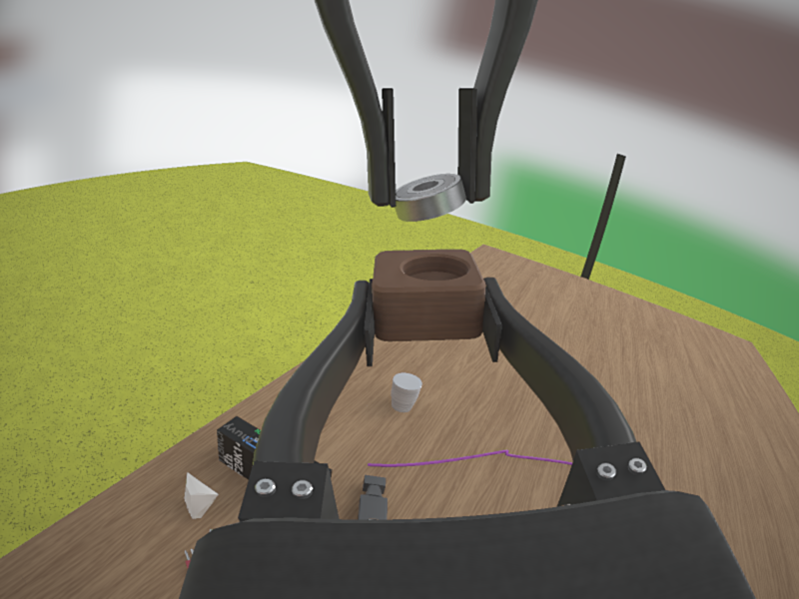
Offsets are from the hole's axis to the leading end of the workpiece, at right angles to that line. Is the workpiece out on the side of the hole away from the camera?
No
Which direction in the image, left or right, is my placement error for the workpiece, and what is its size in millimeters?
Left, 1.6 mm
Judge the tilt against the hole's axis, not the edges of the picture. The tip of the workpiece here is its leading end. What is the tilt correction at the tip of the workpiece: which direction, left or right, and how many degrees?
Left, 15°
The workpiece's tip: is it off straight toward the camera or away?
Away, by 5°.
